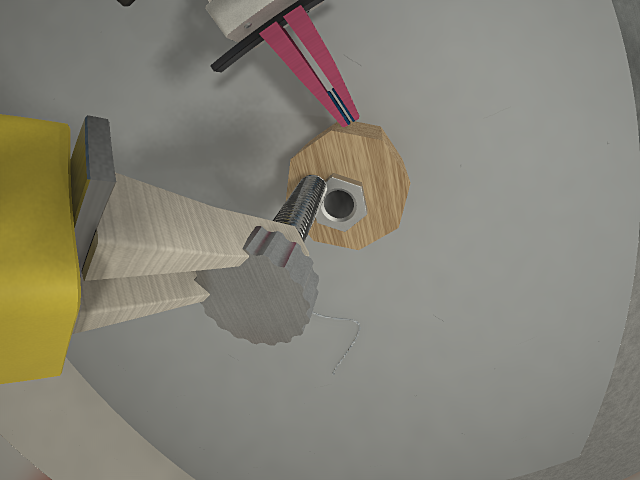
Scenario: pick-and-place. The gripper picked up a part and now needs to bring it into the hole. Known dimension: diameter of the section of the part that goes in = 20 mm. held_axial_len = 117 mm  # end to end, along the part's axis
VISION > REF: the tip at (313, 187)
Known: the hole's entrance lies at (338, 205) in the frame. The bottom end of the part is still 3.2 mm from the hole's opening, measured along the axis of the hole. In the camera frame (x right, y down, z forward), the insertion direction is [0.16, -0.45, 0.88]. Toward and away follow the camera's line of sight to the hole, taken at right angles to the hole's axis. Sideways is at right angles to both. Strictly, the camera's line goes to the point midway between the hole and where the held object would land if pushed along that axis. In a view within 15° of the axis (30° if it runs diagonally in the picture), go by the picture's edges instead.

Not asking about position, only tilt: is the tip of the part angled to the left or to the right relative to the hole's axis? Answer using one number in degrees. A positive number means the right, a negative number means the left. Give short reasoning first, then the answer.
Tip at (313, 187)
50 mm back along its center line: (294, 221)
If it were straight, that would be at (297, 216)
The difference has a component of 1.5 px to the left
At about 1.86 px/mm, that's 1.5 / 1.86 = 0.8 mm
Its tail end leans asin(0.8 / 50) = 1° that way, so its tip points to the right
Answer: 1
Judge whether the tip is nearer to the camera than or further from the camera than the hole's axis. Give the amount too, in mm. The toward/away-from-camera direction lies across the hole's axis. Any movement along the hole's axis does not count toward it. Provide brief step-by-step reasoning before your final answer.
Tip at (313, 187), hole at (338, 205)
Gap along the axis ≈ 3.2 mm
Pushed straight in, it lands at (314, 186)
Its miss has a component of 8.6 px nearer to the camera
Scale that way ≈ 1.36 px/mm
Offset = 8.6 / 1.36 = 6.3 mm
Answer: nearer, 6.3 mm
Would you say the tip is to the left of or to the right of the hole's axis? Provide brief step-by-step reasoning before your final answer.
Tip at (313, 187), hole at (338, 205)
Gap along the axis ≈ 3.2 mm
Pushed straight in, it lands at (314, 186)
Its miss has a component of 29.9 px to the left
Scale that way ≈ 1.46 px/mm
Offset = 29.9 / 1.46 = 20.5 mm
Answer: left
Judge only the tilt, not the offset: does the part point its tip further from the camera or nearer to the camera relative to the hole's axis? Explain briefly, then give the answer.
If it were straight, the part would be seen about 21° from end-on
It's seen about 25° from end-on
Its tail end leans 25 - 21 = 4° further from the camera, so its tip points nearer to the camera
Answer: nearer
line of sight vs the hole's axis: 22°
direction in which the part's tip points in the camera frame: [0.19, -0.50, 0.84]
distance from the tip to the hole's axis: 21.4 mm
